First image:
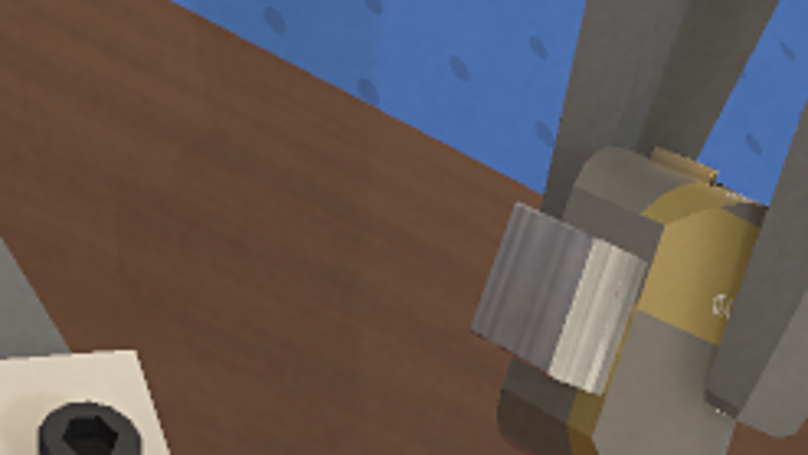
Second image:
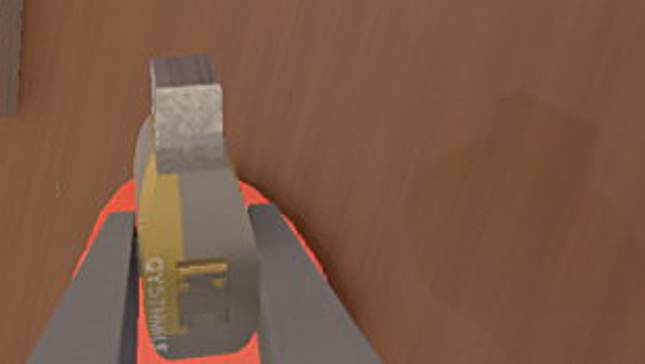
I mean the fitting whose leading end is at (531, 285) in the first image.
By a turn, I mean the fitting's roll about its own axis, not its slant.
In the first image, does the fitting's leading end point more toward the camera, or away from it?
Toward
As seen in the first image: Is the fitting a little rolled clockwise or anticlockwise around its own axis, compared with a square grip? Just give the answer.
Anticlockwise
